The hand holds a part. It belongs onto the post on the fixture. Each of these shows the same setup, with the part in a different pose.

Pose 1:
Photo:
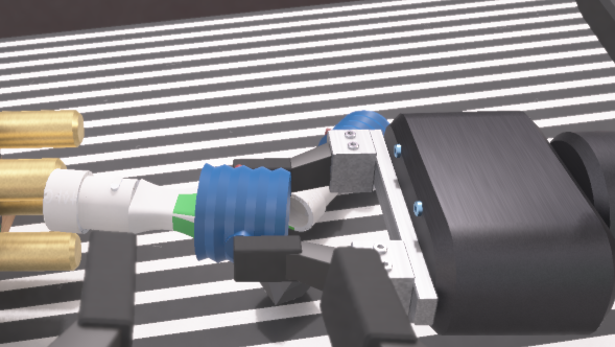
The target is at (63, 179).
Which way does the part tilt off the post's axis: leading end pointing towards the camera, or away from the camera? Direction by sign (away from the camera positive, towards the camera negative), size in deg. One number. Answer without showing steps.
6

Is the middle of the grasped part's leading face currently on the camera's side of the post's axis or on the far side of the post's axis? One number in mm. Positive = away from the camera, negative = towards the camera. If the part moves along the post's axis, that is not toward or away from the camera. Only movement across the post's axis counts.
-22.7
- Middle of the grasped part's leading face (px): (54, 199)

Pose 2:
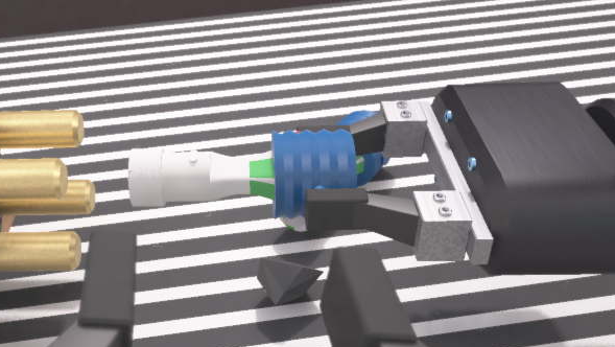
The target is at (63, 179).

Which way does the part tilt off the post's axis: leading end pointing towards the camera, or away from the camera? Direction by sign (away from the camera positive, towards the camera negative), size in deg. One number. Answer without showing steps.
0

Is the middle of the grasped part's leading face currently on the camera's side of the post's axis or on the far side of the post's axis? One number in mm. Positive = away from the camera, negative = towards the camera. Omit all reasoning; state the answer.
0.0
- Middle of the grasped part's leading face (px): (132, 177)

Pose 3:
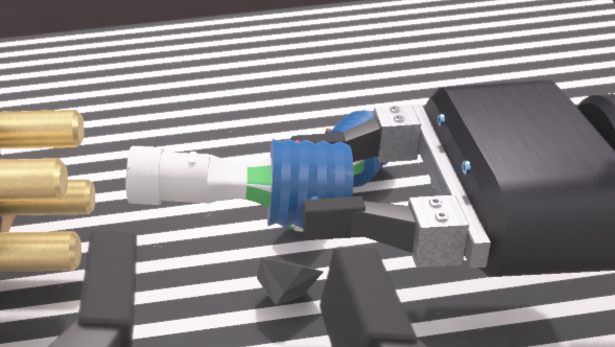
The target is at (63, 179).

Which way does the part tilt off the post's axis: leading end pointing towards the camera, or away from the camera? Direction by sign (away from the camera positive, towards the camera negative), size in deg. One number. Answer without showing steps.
0

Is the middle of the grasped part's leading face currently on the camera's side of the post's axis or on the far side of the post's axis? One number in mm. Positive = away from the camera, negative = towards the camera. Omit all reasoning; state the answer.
1.6
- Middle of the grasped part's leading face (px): (130, 174)
